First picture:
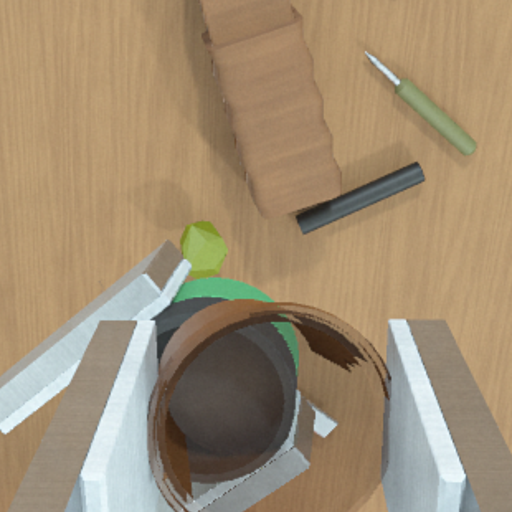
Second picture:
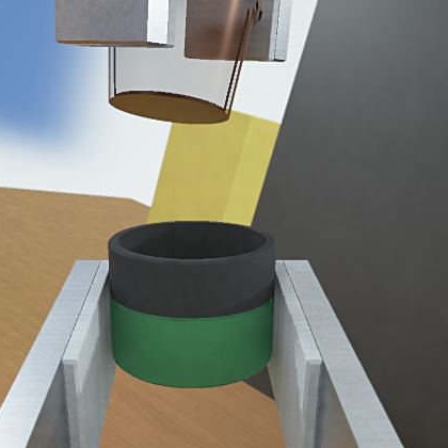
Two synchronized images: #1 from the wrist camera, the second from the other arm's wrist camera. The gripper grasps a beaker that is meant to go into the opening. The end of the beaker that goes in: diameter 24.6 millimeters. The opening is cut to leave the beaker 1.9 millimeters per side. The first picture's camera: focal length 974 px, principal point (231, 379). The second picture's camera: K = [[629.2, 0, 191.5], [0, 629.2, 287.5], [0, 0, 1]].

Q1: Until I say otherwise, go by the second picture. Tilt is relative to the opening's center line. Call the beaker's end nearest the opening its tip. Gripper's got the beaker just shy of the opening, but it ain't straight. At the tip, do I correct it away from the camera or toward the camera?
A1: Away
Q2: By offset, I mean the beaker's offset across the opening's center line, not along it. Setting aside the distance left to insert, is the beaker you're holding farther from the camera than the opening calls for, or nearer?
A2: Farther
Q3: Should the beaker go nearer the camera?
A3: Yes
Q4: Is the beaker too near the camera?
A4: No
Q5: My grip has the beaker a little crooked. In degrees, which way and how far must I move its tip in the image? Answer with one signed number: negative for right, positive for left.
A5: -7°
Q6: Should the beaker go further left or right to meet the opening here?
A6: right
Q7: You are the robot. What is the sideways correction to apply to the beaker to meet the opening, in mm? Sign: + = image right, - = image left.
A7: +4 mm
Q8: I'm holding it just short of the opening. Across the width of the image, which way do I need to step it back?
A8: To the right.
